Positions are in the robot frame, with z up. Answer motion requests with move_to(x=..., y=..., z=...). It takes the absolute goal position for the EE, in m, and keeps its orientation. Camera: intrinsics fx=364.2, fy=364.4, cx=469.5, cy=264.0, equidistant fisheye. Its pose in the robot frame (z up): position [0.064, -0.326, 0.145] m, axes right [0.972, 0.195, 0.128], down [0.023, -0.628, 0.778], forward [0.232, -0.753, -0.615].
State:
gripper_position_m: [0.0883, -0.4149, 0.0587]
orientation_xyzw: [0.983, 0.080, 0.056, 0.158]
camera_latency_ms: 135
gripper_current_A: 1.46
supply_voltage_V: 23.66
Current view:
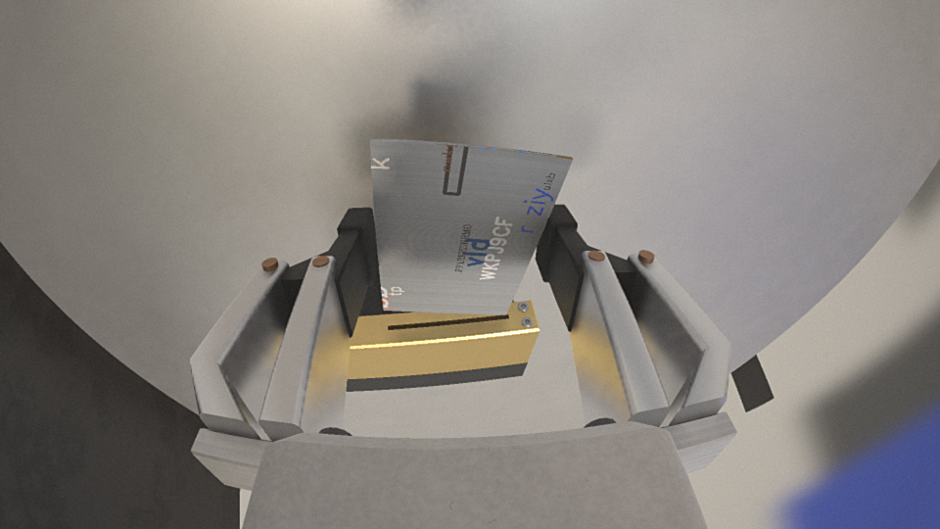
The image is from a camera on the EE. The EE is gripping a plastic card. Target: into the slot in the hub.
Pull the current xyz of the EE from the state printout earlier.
[0.0883, -0.4149, 0.0587]
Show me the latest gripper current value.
1.46 A
